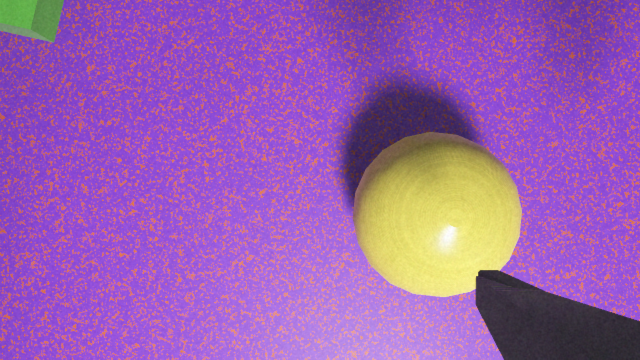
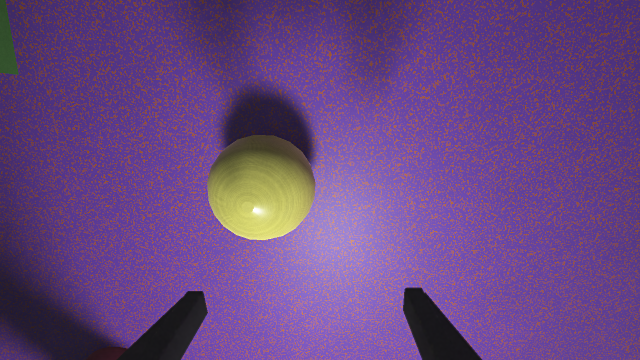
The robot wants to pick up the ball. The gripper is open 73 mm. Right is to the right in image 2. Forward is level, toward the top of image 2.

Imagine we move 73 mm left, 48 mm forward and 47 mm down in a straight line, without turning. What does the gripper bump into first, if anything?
Nothing
